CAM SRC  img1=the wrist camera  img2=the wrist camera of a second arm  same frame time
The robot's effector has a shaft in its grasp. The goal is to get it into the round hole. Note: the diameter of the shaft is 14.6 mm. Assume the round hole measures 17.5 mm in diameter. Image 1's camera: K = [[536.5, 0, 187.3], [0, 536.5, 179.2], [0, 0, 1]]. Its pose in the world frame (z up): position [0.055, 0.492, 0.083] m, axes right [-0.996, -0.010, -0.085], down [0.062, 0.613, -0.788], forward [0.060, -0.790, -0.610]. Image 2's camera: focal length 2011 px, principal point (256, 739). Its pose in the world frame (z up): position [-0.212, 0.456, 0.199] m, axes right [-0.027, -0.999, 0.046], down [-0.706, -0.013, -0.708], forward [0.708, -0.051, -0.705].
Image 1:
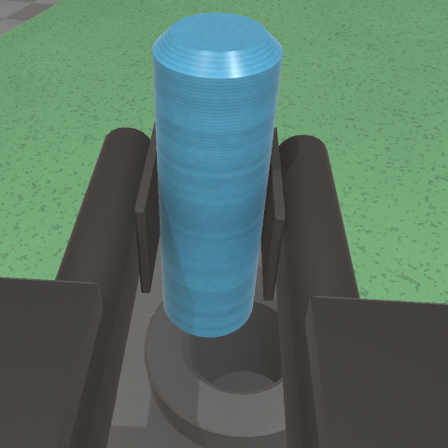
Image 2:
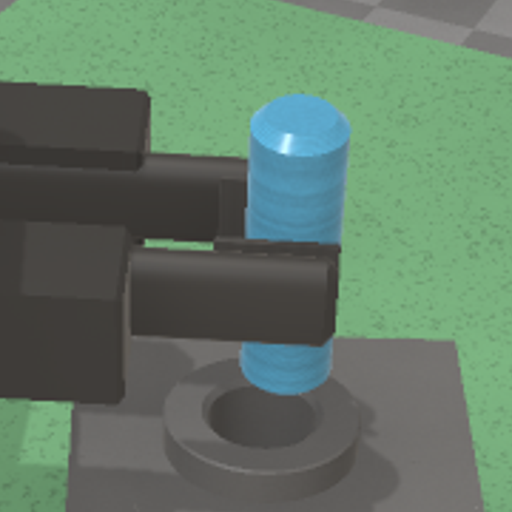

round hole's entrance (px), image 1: (240, 338)
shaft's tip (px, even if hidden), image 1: (207, 307)
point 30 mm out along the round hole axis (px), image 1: (235, 196)
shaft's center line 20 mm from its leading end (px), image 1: (211, 216)
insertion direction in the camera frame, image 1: [0.09, 0.79, 0.61]
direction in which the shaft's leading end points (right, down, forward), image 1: [0.00, 0.78, 0.62]
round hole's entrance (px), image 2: (262, 411)
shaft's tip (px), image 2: (285, 374)
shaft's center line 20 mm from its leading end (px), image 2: (291, 272)
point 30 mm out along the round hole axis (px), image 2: (272, 247)
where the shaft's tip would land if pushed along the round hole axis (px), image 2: (283, 393)
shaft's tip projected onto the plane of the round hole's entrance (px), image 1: (209, 321)
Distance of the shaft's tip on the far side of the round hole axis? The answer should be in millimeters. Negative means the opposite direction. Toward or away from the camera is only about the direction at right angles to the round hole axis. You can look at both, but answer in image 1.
3.7
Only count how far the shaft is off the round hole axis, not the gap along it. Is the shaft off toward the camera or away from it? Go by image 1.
away
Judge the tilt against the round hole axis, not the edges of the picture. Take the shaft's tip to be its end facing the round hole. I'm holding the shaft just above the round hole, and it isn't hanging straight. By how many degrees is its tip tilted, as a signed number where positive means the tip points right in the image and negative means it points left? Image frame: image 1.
-5°
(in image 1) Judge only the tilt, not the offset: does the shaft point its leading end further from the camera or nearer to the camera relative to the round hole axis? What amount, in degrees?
1° further
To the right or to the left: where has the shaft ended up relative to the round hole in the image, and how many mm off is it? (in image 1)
To the left, 5.1 mm
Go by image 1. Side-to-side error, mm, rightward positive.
-5.1 mm
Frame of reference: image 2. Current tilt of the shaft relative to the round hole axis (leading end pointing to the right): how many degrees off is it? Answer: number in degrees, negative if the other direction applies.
0
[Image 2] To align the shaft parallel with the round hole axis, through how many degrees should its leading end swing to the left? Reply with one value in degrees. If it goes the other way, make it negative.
0
